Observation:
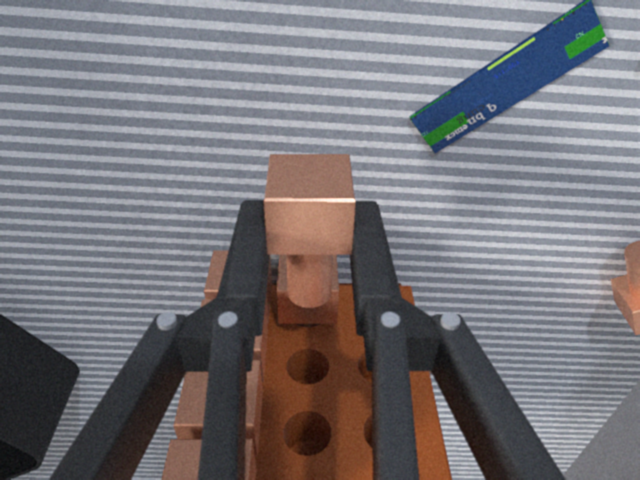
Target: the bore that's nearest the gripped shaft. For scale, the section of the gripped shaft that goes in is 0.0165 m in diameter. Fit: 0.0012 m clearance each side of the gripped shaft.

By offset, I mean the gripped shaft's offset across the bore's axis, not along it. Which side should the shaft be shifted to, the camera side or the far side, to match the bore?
The far side, 1 mm.
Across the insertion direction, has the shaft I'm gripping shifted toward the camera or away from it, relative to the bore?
It has shifted toward the camera.
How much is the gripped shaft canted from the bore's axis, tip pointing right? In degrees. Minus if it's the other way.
0
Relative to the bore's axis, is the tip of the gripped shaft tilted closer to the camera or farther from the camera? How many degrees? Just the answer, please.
0°
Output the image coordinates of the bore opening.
(307, 366)
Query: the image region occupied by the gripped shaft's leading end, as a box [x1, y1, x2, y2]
[287, 276, 331, 307]
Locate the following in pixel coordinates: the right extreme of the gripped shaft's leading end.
(331, 291)
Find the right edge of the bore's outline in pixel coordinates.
(329, 365)
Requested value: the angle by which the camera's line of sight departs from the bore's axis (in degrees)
36°
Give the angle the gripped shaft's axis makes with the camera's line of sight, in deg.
44°
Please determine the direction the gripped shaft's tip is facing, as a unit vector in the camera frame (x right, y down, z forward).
[-0.01, 0.77, 0.64]
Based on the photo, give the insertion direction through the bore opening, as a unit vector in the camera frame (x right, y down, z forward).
[-0.01, 0.77, 0.64]
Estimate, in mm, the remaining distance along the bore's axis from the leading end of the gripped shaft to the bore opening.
47 mm
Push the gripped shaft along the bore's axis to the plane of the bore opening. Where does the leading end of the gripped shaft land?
(309, 367)
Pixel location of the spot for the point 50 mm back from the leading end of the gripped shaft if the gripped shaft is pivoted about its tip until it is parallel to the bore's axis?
(309, 178)
